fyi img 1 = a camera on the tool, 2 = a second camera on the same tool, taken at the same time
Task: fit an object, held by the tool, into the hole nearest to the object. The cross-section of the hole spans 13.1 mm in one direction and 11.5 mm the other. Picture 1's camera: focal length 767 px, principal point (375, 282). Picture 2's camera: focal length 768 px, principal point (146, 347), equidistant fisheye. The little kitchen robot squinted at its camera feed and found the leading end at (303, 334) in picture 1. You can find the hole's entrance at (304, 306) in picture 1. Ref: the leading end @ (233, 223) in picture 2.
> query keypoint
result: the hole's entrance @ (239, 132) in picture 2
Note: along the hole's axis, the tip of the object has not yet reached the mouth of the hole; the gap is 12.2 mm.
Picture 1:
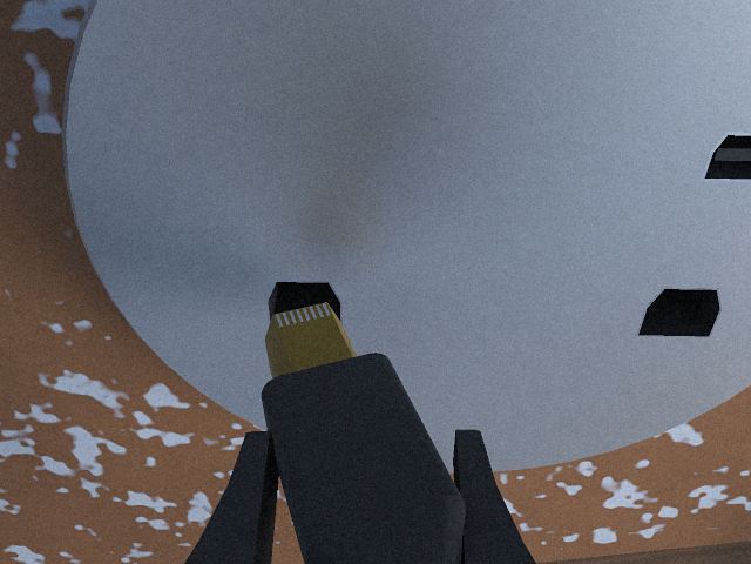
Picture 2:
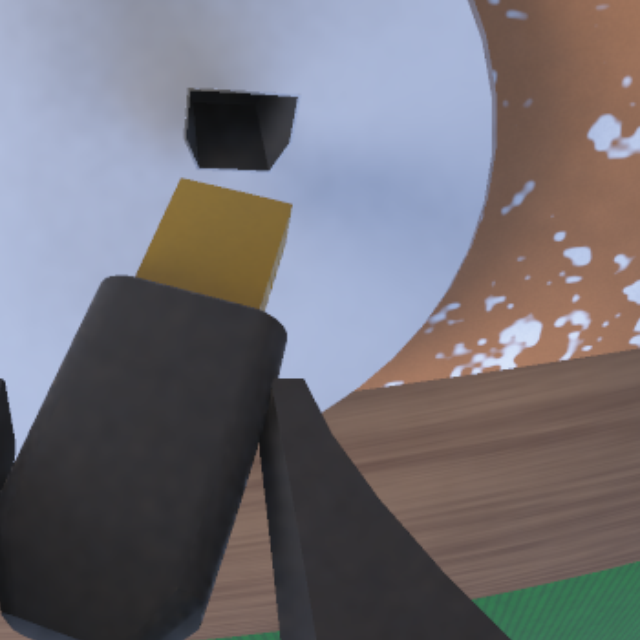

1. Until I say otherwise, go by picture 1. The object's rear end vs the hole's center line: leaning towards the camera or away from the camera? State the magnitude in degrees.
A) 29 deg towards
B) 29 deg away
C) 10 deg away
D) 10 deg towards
D
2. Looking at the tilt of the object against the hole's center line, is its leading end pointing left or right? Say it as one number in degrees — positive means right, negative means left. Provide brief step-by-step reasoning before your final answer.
Leading end at (303, 334)
30 mm back along its center line: (354, 463)
If it were straight, that would be at (283, 489)
The difference has a component of 66.6 px right
At about 7.34 px/mm, that's 66.6 / 7.34 = 9.1 mm
Its rear end leans asin(9.1 / 30) = 18° that way, so its leading end points left
=> -18
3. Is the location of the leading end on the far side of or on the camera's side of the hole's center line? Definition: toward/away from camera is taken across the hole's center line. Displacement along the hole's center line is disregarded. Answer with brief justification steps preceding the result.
Picture 1: leading end at (303, 334), hole at (304, 306)
Picture 2: leading end at (233, 223), hole at (239, 132)
Let g be the gap along the axis, d the offset away from picture 1's camera, and s the offset to the right in picture 1
s ≈ 0.5 mm
In picture 1 it looks 4.7 mm out along the axis: 0.68 g + 0.73 d = 4.7
In picture 2 it looks 10.4 mm out along the axis: 0.56 g - 0.76 d - 0.32 s = 10.4
Solving: g = 12.2 mm, d = -4.9 mm
=> camera's side
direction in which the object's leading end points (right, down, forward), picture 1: [-0.31, -0.53, 0.79]
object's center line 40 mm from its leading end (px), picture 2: (112, 536)
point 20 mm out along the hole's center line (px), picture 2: (256, 237)
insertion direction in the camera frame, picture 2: [0.00, -0.76, 0.65]
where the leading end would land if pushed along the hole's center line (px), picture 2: (225, 162)
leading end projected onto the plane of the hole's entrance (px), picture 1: (309, 286)
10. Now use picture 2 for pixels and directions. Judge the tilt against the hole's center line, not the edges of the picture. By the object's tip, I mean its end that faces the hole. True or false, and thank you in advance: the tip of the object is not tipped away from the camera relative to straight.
True
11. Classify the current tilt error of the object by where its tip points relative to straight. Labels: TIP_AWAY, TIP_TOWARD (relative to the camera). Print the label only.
TIP_TOWARD
